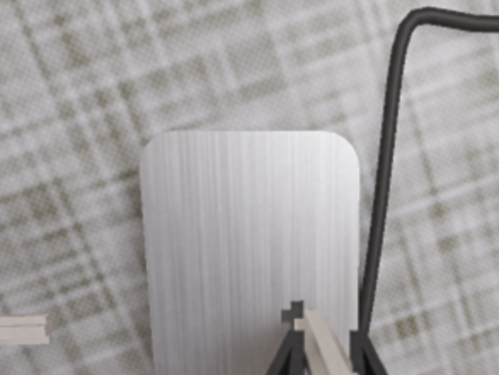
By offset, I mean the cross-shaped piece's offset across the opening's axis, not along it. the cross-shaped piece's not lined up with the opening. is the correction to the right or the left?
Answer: to the left
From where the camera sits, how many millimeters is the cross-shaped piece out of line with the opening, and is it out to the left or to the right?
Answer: 3.2 mm, to the right
